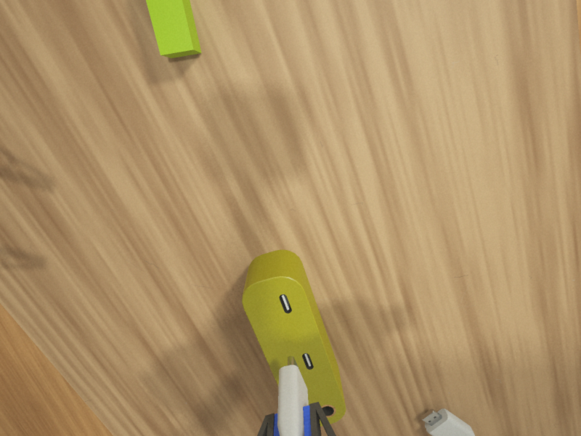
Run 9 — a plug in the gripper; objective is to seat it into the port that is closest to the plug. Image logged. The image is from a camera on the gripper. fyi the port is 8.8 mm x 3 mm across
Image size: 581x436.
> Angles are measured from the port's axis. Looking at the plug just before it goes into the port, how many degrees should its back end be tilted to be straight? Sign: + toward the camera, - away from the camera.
+4.2°
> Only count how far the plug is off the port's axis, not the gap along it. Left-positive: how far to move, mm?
-5.7 mm
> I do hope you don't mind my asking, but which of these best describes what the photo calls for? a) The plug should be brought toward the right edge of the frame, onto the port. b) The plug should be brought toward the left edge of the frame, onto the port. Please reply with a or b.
a
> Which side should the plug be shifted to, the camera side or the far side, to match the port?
The far side, 7.3 mm.
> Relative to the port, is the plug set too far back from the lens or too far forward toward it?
Too far forward toward the lens, 7.3 mm.
